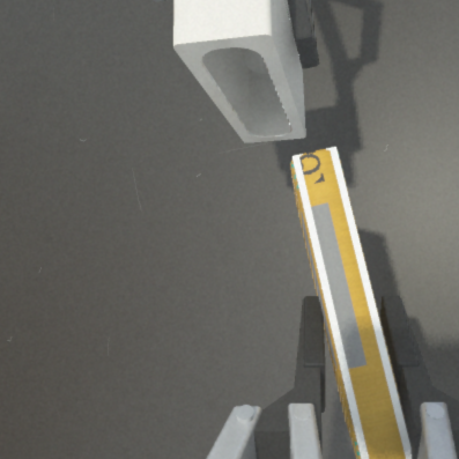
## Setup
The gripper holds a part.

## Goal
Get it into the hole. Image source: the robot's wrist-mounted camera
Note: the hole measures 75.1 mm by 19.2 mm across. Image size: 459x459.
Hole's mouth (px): (254, 102)
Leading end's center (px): (313, 179)
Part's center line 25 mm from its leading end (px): (327, 242)
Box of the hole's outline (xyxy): [203, 48, 291, 137]
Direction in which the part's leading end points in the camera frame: [-0.22, -0.96, 0.19]
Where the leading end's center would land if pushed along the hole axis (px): (309, 108)

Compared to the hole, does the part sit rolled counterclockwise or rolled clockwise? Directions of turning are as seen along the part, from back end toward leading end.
Clockwise

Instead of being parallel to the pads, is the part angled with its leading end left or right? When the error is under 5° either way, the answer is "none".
Left

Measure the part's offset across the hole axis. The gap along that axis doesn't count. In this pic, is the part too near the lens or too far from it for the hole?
Too far

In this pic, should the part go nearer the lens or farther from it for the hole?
Nearer

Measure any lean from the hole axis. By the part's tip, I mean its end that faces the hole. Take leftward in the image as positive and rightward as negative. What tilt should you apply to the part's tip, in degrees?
-9.9°

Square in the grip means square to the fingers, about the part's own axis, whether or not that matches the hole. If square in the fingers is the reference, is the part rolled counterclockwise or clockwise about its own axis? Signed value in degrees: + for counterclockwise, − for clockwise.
-0.4
